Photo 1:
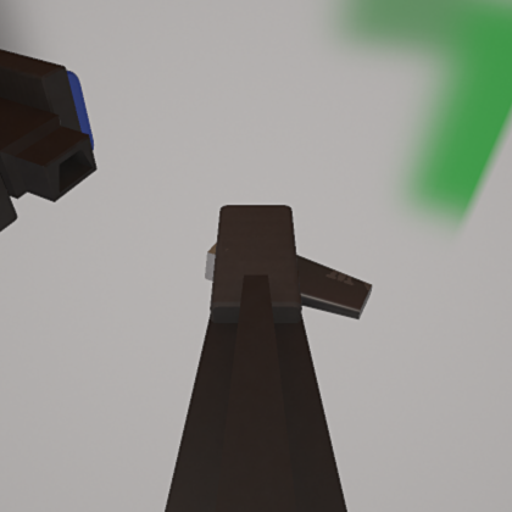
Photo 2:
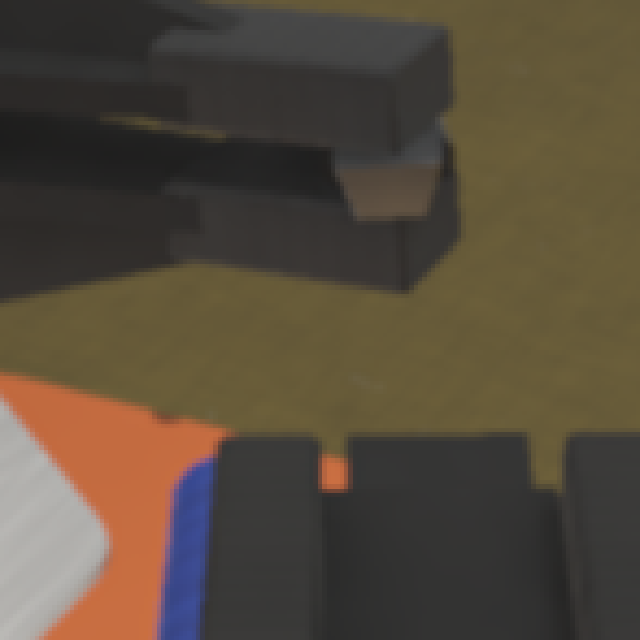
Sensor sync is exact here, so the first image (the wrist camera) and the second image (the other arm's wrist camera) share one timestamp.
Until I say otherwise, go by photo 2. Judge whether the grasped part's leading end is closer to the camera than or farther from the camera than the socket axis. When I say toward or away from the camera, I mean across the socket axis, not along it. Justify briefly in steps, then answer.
Photo 2: tip at [390, 191], socket at [436, 479]
Photo 1: tip at [216, 253], socket at [73, 168]
Let g be the gap along the axis, d the offset away from photo 2's camera, and s the offset to the right in photo 2
s ≈ -2.8 mm
In photo 2 it looks 25.7 mm out along the axis: 0.57 g - 0.82 d - 0.01 s = 25.7
In photo 1 it looks 6.6 mm across the axis (down is positive): -0.74 d - 0.67 s = 6.6
Solving: g = 35.9 mm, d = -6.4 mm
Answer: closer
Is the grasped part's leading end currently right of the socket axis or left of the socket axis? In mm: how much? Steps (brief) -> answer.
Tip at [390, 191], socket at [436, 479]
Gap along the axis ≈ 35.8 mm
Pushed straight in, it lands at [396, 411]
Its miss has a component of 36.7 px left
Scale that way ≈ 13.28 px/mm
Offset = 36.7 / 13.28 = 2.8 mm
Answer: left, 2.8 mm
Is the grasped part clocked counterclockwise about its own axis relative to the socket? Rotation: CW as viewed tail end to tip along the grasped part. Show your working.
Across its tip, its midline runs from [337, 195] to [443, 188]
Matched to the socket, that would run from [337, 192] to [443, 191]
So it's rolled about 3° clockwise
Answer: no
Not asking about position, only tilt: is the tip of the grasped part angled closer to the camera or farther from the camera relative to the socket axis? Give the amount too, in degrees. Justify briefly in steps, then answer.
Tip at [390, 191]
10 mm back along its center line: [387, 149]
If it were straight, that would be at [389, 142]
The difference has a component of 6.8 px farther from the camera
At about 9.66 px/mm, that's 6.8 / 9.66 = 0.7 mm
Its tail end leans asin(0.7 / 10) = 4° that way, so its tip points closer to the camera
Answer: closer, 4°
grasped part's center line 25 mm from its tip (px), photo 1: [339, 293]
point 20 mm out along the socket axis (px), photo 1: [152, 195]
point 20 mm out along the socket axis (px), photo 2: [429, 344]
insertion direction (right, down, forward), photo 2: [0.00, 0.58, -0.82]
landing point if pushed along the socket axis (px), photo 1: [70, 199]
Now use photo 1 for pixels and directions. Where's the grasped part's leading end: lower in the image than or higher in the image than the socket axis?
lower
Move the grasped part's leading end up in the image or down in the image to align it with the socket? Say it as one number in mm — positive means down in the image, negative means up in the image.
-6.5
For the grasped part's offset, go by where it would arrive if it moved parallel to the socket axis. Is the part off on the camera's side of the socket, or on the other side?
the other side
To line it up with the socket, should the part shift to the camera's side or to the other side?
the camera's side
